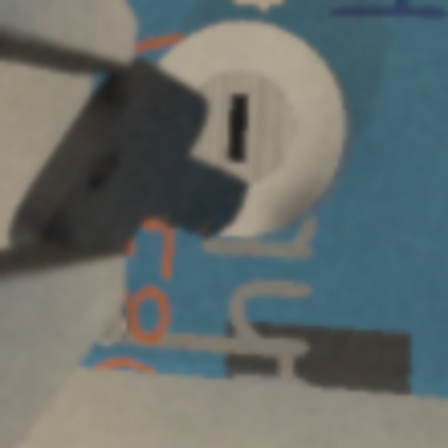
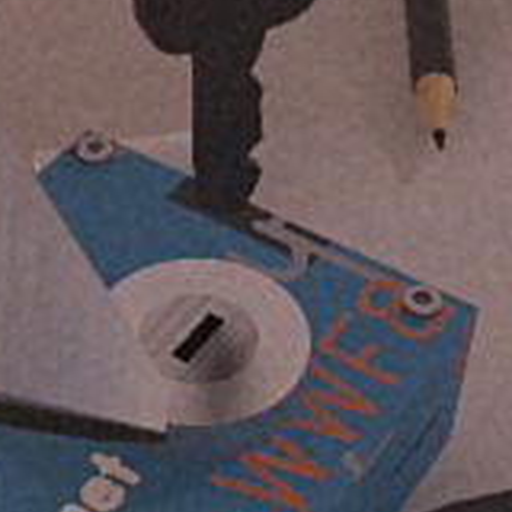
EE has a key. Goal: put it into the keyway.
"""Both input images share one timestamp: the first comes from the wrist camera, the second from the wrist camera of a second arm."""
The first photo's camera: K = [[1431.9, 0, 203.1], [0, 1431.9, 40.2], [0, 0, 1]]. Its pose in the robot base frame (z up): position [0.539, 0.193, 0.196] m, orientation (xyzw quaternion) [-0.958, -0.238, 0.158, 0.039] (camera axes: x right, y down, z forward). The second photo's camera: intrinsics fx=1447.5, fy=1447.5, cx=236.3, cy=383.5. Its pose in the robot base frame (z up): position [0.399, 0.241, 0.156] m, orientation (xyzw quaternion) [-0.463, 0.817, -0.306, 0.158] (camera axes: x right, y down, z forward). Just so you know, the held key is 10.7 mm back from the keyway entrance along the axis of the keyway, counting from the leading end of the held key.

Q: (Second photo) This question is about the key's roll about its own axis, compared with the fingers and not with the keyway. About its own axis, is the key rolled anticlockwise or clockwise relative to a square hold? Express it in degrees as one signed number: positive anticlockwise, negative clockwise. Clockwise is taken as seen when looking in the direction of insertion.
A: -30.7
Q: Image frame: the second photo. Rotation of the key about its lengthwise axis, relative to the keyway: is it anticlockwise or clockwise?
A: clockwise
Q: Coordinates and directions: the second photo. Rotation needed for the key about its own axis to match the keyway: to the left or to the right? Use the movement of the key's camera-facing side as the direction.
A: right
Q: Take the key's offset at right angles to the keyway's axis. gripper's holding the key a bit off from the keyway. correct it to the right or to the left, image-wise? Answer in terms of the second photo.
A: to the left
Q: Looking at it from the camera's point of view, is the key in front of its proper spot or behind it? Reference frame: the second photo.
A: behind
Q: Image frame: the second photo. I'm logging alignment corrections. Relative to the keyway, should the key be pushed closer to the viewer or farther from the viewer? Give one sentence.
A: It should be pushed closer to the viewer.
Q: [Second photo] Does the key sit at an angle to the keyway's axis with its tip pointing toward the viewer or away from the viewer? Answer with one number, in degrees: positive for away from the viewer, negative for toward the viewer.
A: 3.8
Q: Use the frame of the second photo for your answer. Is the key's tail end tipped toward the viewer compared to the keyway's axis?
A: yes
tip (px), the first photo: (230, 211)
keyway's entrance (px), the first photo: (237, 127)
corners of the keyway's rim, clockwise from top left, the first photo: (230, 93), (249, 94), (245, 162), (226, 161)
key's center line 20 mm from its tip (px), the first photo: (170, 190)
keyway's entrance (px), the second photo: (198, 338)
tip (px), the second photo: (228, 208)
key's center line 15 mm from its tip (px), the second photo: (230, 108)
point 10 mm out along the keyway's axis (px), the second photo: (198, 275)
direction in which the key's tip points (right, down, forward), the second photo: [-0.01, 0.59, 0.81]
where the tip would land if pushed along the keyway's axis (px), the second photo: (226, 276)
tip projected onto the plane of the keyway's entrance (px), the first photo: (255, 214)
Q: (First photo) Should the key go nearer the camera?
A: No
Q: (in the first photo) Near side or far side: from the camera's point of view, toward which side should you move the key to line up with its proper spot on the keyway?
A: Far side
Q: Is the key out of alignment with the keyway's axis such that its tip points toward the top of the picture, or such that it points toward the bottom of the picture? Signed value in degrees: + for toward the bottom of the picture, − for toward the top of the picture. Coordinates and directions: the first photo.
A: 3.2
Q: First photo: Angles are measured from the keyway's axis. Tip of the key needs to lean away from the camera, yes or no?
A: Yes
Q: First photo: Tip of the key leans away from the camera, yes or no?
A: No
